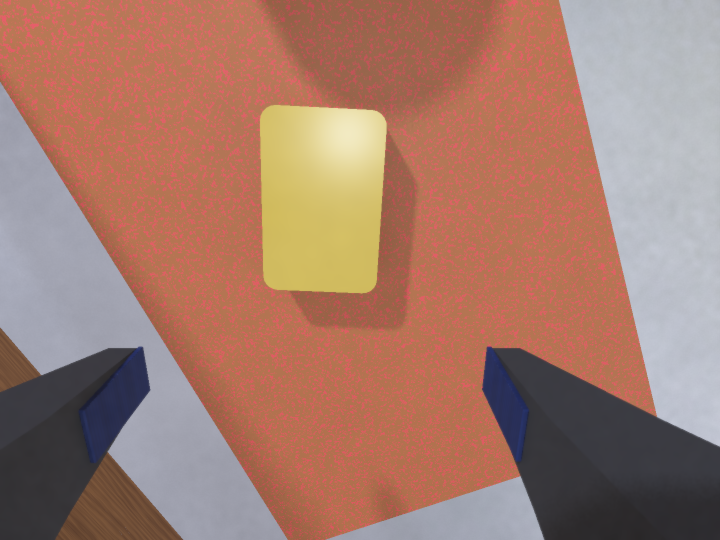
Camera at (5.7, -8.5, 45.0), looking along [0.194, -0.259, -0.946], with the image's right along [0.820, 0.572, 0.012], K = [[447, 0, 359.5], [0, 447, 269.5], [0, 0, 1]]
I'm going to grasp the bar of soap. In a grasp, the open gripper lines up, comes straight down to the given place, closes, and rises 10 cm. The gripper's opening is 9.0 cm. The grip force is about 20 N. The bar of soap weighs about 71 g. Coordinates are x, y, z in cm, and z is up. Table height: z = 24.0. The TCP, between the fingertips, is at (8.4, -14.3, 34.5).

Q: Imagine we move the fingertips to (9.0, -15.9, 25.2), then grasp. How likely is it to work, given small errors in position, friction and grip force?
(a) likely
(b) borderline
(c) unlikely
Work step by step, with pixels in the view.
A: Open fingertips: (228, 292) and (418, 292)
Their height above the table: 1.2 cm
Way in: clear.
The fingers overlap it by 1.1 cm from their tips.
They meet a corner or a slope.
That's too steep for friction to hold.
Answer: c

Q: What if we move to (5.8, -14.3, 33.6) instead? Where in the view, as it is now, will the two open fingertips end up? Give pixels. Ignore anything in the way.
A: (73, 302) and (401, 302)

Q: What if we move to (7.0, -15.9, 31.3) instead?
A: (131, 328) and (396, 328)
